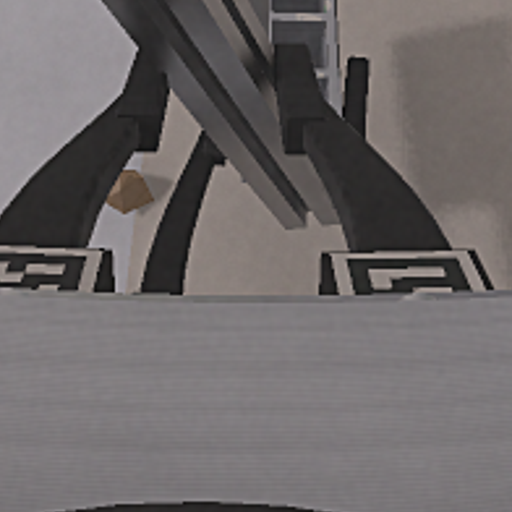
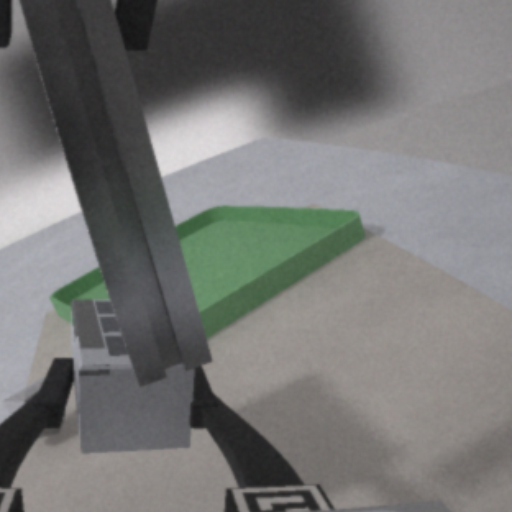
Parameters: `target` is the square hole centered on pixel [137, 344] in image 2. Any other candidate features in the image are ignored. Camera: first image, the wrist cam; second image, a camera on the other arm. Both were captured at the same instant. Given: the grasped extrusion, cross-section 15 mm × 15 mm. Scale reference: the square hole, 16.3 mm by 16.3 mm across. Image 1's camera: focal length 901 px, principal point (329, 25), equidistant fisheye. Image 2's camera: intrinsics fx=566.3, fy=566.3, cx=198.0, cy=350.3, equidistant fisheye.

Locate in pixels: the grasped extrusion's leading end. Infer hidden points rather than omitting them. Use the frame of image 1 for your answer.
(313, 199)

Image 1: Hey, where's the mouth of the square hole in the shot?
(300, 102)

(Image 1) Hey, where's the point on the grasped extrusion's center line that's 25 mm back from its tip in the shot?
(288, 163)

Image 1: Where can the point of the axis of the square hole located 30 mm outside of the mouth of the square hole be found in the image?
(310, 48)

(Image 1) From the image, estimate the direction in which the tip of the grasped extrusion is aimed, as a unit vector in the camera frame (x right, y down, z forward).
[0.22, 0.51, 0.83]

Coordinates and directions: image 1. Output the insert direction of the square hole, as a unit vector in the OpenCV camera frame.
[-0.10, 0.53, 0.84]

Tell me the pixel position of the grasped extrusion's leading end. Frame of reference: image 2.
(169, 361)

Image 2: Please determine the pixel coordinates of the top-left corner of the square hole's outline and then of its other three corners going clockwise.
(104, 335), (162, 334), (174, 354), (109, 355)

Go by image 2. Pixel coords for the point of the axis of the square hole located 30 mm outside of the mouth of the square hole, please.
(141, 229)

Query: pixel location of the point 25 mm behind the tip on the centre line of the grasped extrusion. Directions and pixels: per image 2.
(133, 245)

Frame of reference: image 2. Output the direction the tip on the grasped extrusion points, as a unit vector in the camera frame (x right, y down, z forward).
[0.25, 0.89, 0.38]

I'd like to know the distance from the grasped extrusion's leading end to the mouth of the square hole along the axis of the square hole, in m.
0.007

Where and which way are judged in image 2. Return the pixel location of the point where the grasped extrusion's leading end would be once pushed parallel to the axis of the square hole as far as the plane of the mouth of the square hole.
(168, 392)

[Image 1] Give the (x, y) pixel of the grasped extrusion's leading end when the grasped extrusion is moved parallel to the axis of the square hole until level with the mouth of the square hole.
(311, 209)

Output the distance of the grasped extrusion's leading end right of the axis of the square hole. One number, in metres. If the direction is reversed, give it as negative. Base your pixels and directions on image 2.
+0.007

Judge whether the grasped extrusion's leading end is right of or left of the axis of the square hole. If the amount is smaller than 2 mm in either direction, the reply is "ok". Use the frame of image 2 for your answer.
Right

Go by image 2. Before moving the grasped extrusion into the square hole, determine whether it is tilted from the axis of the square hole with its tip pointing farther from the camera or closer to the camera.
Farther

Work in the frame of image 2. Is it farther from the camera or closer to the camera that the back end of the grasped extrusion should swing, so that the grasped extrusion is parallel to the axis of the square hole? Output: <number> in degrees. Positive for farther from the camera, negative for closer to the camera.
+3.1

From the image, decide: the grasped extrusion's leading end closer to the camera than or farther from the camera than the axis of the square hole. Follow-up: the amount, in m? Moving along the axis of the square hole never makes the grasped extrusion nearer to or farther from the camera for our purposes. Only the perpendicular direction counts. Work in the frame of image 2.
0.031 m closer

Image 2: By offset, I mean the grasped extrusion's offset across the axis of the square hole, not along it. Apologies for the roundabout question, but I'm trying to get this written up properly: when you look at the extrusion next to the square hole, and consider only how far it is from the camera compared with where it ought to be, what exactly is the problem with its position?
It's too close to the camera

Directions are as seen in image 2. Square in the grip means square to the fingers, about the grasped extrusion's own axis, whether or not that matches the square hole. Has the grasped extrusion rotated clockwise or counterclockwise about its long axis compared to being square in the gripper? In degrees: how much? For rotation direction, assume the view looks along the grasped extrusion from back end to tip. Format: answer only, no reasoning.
0.0 degrees
